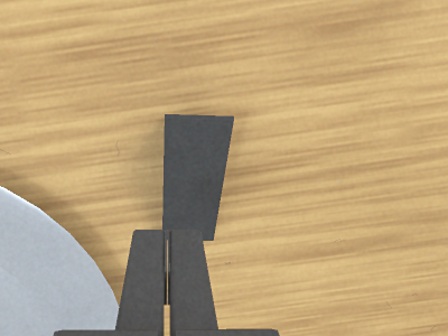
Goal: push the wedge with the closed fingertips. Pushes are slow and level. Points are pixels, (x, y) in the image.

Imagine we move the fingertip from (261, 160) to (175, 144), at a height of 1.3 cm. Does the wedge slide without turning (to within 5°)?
No.
